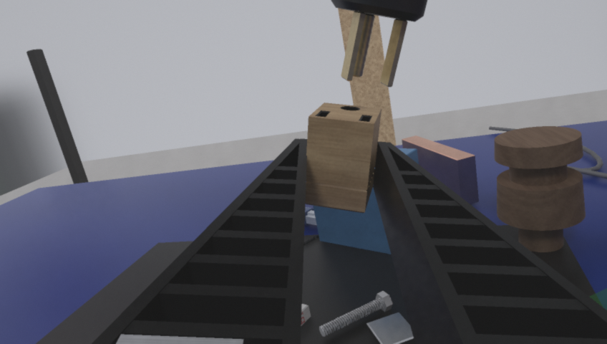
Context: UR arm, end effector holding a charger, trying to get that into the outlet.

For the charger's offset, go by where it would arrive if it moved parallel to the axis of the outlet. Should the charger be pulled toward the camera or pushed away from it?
pulled

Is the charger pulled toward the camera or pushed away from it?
pushed

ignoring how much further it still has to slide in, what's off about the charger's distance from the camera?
it's too far

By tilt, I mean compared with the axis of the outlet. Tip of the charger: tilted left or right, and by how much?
Left by 7°

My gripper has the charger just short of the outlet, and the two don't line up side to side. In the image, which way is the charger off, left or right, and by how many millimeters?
Right, 3 mm

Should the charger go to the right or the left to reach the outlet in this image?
The left

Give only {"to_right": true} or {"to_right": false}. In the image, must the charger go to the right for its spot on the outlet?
{"to_right": false}
